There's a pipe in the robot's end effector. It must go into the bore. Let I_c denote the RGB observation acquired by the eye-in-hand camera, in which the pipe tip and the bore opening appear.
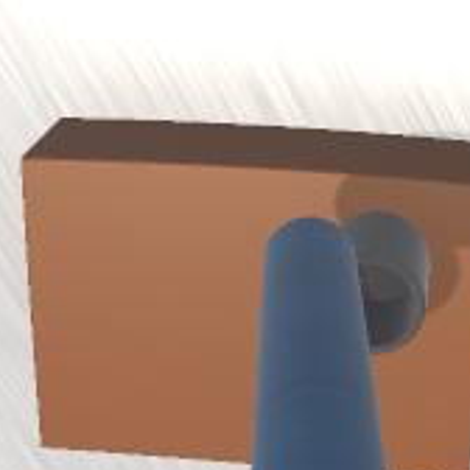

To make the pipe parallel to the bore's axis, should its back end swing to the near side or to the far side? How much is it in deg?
far side, 6°

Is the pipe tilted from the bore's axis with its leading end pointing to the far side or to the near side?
far side

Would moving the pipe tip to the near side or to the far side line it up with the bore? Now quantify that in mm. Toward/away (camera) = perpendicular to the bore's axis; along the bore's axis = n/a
far side, 8.2 mm

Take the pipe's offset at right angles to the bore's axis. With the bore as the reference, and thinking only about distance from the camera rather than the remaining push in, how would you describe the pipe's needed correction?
Further from the camera

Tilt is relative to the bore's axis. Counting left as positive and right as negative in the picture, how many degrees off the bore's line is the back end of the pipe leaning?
-6°

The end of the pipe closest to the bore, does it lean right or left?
It leans left.
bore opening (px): (369, 306)
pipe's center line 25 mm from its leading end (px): (312, 330)
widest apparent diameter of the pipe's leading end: 92 px
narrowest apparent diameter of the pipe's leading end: 86 px
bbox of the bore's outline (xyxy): [323, 264, 414, 347]
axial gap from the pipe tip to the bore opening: 8.9 mm
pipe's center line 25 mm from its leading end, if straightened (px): (283, 346)
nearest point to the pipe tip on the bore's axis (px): (364, 334)
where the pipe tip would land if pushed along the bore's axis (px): (317, 235)
